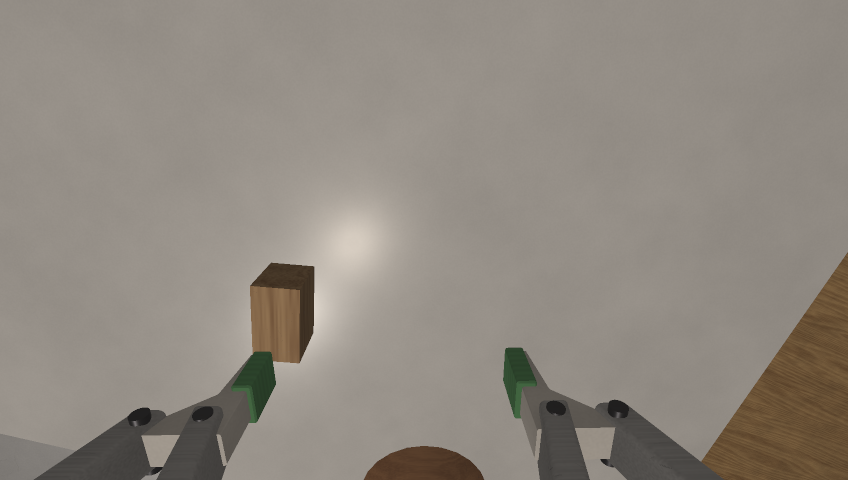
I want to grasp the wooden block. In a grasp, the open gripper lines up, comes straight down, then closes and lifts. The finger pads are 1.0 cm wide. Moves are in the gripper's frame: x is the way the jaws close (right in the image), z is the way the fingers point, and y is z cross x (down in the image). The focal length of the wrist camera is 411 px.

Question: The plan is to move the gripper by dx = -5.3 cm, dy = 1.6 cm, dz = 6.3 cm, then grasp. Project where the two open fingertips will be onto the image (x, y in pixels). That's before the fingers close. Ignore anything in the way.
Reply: [208, 315] and [361, 313]

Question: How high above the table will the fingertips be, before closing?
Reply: 1.5 cm

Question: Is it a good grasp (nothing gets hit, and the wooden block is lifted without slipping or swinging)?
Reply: Yes

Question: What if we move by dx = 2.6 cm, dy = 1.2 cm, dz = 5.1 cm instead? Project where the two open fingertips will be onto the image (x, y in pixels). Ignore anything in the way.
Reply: [376, 319] and [538, 316]

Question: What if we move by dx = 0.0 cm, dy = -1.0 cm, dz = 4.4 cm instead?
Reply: [307, 278] and [483, 276]

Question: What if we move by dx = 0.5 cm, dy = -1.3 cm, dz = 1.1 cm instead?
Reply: [297, 313] and [515, 309]
